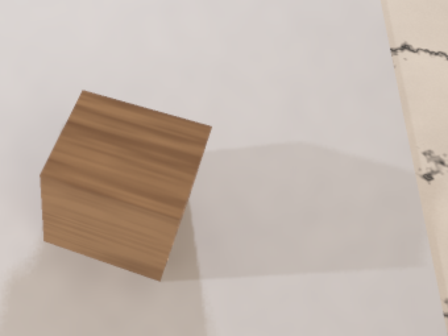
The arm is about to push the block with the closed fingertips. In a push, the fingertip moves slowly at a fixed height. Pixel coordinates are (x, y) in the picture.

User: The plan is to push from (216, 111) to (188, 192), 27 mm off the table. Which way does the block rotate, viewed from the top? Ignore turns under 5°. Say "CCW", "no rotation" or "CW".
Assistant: CW
